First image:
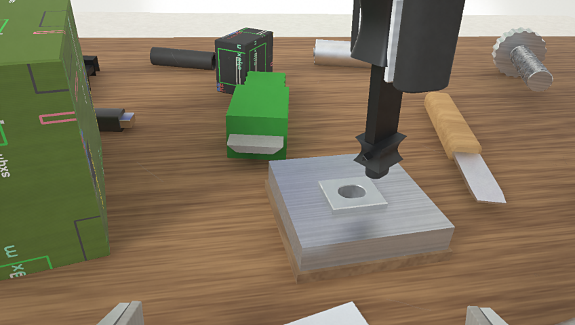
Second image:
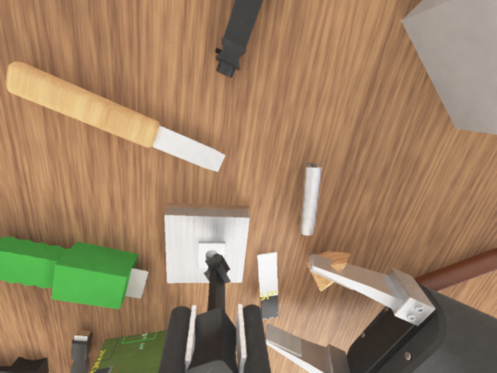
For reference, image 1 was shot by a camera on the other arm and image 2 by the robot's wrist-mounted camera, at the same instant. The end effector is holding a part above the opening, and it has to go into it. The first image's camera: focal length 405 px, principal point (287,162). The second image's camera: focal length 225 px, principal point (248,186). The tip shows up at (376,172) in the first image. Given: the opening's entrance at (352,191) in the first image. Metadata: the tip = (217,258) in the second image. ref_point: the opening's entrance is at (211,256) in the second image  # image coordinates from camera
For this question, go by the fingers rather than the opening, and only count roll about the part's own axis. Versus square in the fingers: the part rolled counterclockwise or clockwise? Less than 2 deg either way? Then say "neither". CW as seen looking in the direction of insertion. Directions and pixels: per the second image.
Counterclockwise

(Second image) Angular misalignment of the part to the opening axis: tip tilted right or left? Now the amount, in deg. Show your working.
Tip at (217,258)
50 mm back along its center line: (216,337)
If it were straight, that would be at (216,332)
The difference has a component of 0.2 px left
At about 2.22 px/mm, that's 0.2 / 2.22 = 0.1 mm
Its rear end leans asin(0.1 / 50) = 0° that way
=> 0 deg

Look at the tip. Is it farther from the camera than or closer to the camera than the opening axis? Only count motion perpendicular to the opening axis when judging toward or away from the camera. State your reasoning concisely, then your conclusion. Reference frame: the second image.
The second image: tip at (217,258), opening at (211,256)
The first image: tip at (376,172), opening at (352,191)
Let g be the gap along the axis, d the offset away from the second image's camera, and s the offset to the right in the second image
s ≈ 4.3 mm
In the second image it looks 1.4 mm out along the axis: 0.63 g + 0.78 d - 0.02 s = 1.4
In the first image it looks 8.3 mm out along the axis: 0.82 g - 0.26 d - 0.5 s = 8.3
Solving: g = 10.6 mm, d = -6.7 mm
=> Closer

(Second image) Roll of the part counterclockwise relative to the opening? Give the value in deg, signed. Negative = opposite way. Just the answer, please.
27

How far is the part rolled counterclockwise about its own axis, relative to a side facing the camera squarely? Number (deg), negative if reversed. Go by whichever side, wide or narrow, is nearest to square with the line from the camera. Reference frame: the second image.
25

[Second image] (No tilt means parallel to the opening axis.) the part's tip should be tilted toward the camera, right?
no
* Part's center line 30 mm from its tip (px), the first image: (385,97)
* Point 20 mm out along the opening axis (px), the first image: (359,146)
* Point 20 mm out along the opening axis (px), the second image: (210,277)
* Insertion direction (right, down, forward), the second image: [-0.11, -0.37, 0.92]
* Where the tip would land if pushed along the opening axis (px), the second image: (218,248)
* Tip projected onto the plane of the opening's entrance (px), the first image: (372,195)

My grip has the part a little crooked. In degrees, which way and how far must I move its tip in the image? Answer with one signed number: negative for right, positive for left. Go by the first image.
3°

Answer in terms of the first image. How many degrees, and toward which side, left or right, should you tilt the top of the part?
3 degrees, right
